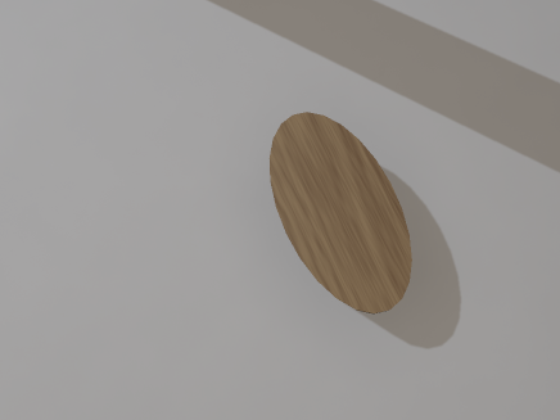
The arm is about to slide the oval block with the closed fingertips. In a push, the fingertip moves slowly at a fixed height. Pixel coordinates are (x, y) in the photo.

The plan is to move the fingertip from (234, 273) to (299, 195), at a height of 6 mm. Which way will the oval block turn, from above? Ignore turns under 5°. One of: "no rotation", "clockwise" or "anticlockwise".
clockwise
